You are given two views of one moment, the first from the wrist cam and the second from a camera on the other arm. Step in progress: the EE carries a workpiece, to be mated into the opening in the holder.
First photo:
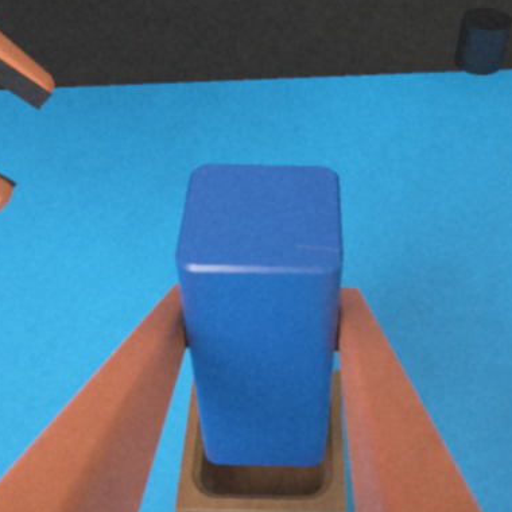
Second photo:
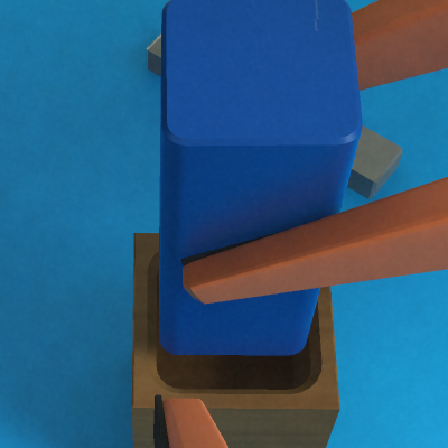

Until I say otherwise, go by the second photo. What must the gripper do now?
Shift the workpiece 1 mm right. Then guide it straight in.
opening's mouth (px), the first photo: (264, 433)
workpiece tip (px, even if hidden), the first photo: (266, 413)
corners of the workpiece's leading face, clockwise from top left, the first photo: (217, 367), (320, 369), (321, 465), (206, 462)
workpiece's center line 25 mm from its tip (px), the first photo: (265, 356)
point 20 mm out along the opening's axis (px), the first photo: (262, 392)
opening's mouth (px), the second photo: (232, 316)
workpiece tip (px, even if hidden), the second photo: (230, 292)
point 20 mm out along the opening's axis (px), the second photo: (238, 268)
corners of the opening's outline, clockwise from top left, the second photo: (156, 251), (305, 251), (313, 385), (156, 384)
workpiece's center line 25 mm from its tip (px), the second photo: (239, 226)
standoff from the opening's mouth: 9 mm
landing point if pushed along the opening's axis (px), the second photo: (228, 312)
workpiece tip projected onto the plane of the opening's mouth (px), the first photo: (267, 431)
